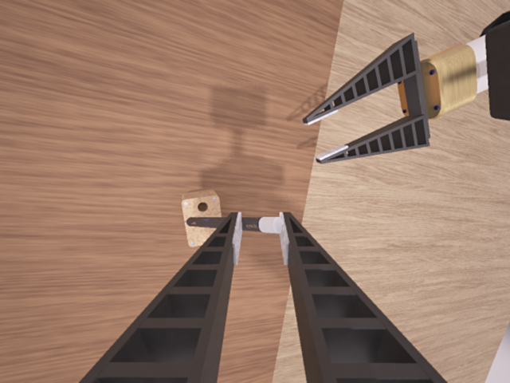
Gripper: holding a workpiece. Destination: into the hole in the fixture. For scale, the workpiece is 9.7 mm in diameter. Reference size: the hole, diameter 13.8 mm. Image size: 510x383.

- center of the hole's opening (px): [202, 207]
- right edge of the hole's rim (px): [207, 206]
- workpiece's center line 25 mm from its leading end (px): [194, 221]
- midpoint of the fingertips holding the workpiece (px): [260, 221]
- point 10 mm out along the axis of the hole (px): [203, 208]
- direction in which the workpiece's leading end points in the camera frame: [-0.67, 0.08, 0.74]

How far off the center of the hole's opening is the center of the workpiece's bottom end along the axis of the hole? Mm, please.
Unclear at this size: probably 42 to 71 mm. A closer look would settle it.
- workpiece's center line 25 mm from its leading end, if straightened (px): [184, 229]
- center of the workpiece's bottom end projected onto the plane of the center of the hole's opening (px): [185, 208]

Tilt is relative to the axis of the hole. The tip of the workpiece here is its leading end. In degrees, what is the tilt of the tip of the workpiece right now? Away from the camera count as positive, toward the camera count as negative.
+14°

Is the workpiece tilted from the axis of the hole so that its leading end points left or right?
left
